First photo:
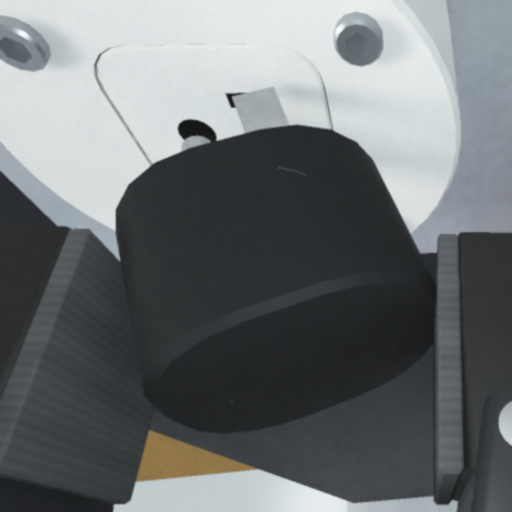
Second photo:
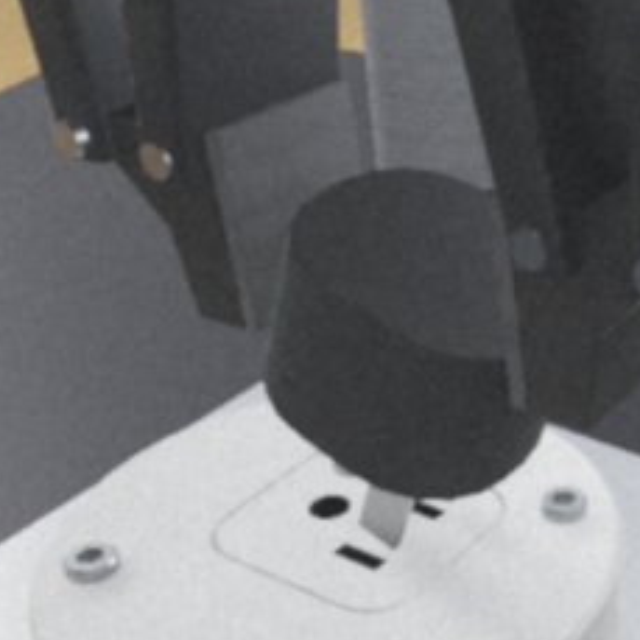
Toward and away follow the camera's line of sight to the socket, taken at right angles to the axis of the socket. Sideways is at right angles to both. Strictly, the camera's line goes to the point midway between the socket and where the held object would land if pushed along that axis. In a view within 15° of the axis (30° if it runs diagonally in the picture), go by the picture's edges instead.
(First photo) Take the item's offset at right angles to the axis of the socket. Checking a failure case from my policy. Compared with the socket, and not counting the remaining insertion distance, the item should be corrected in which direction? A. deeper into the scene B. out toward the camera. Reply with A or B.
A
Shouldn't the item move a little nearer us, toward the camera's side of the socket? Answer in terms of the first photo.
No
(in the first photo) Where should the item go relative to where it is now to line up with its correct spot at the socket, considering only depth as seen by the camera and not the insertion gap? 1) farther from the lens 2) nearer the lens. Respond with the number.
1
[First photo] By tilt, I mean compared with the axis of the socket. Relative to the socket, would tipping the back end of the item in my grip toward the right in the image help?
No
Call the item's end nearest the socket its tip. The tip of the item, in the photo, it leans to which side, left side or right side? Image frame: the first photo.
left
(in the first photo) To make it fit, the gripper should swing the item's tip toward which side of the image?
Right
